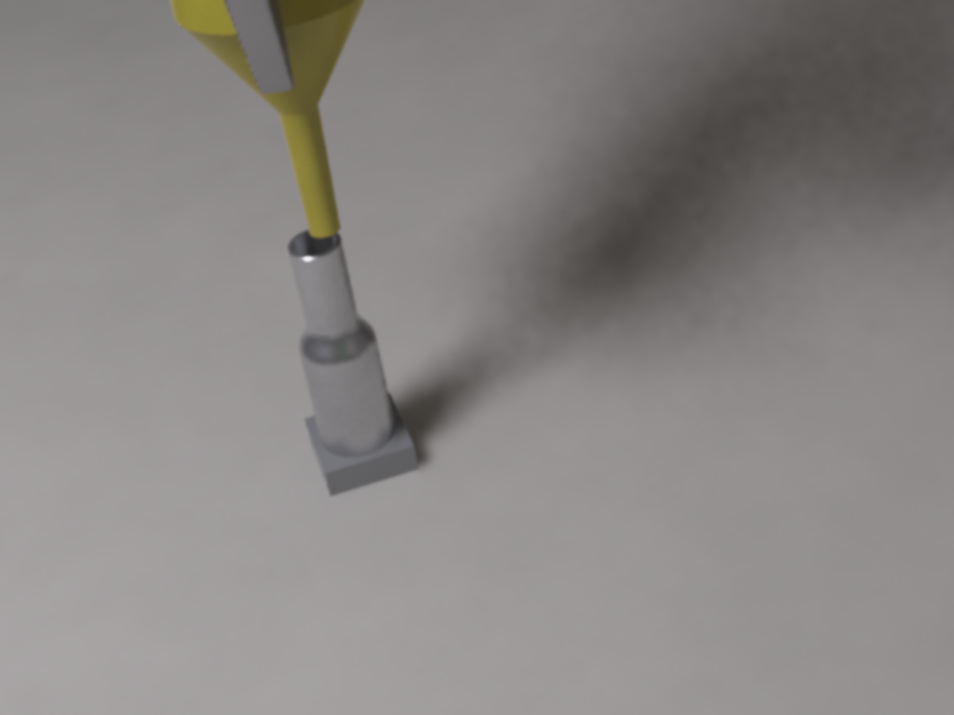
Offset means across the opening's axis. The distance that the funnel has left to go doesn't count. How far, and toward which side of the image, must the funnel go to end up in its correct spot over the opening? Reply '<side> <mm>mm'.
left 4.2mm
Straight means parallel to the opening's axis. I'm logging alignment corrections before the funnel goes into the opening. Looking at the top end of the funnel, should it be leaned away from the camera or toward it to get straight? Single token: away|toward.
toward
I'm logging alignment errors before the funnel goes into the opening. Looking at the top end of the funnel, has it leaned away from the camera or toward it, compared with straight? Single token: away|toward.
away
